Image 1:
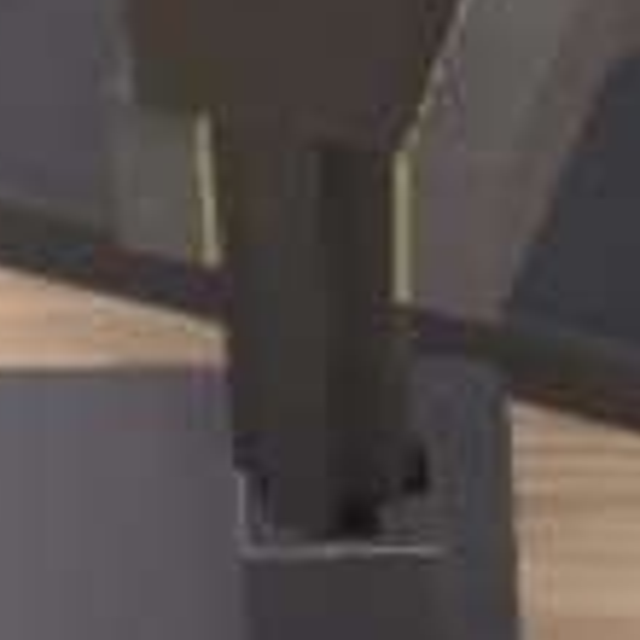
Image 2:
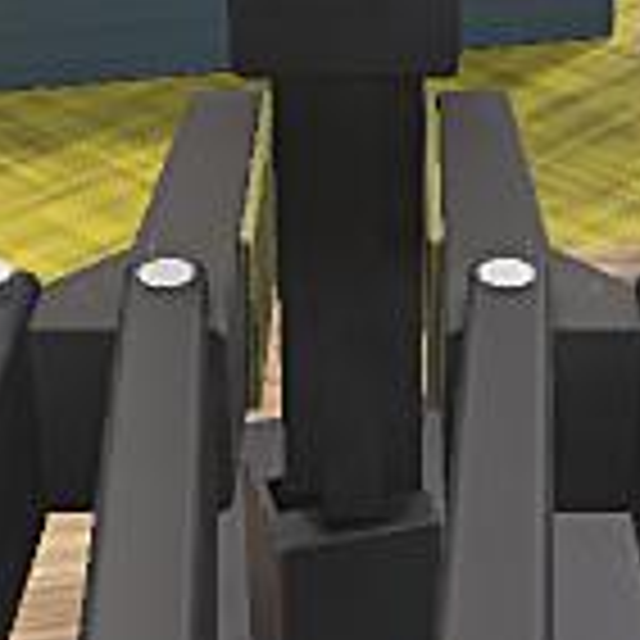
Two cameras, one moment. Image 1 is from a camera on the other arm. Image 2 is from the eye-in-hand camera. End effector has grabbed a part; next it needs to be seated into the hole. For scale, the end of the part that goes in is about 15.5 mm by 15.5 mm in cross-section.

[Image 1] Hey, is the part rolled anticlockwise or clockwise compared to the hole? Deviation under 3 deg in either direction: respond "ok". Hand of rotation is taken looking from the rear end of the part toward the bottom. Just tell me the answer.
Clockwise
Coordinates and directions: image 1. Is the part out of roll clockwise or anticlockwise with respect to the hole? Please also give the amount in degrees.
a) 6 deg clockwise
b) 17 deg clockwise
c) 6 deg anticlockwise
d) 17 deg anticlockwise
b
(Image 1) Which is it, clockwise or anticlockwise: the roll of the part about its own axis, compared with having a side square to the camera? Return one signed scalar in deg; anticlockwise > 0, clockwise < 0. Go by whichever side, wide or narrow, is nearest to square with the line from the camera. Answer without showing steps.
-18
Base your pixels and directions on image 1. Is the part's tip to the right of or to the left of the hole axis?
Left
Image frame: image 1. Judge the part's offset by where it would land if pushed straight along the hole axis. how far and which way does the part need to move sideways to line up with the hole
2 mm right
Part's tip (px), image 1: (323, 468)
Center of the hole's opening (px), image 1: (342, 469)
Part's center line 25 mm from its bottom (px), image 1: (316, 289)
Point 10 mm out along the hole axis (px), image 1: (340, 400)
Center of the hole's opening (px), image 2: (339, 483)
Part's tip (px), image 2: (354, 480)
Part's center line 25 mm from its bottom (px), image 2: (351, 291)
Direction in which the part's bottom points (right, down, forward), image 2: [0.00, 0.89, 0.46]
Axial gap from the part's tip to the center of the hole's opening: 0 mm
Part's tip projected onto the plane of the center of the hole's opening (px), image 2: (354, 481)
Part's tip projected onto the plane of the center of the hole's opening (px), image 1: (323, 469)
